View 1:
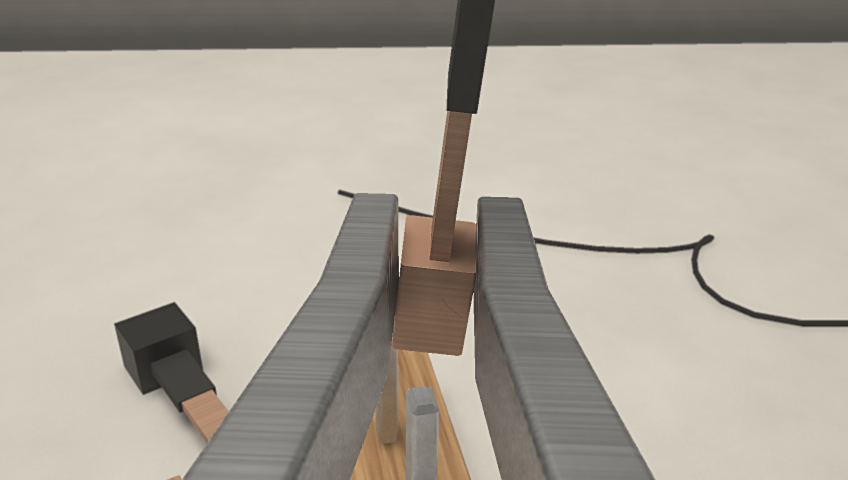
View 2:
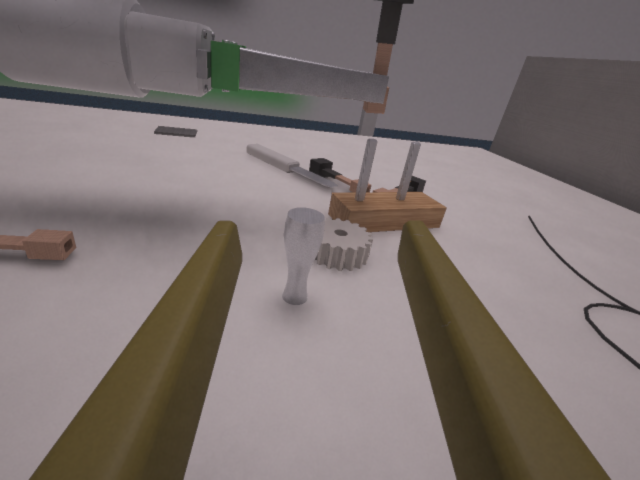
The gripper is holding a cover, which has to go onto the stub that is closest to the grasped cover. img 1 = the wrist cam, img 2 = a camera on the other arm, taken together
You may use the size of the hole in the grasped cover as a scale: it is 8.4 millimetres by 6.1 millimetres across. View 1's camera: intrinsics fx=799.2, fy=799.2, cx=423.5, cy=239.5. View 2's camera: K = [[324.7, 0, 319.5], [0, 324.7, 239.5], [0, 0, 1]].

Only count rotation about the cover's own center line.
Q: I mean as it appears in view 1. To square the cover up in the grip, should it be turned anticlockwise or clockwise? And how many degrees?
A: 0°
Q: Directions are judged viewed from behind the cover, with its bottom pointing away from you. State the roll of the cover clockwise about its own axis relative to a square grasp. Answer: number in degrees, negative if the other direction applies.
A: 0
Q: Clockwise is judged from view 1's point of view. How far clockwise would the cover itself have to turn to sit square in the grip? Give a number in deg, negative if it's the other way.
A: 0
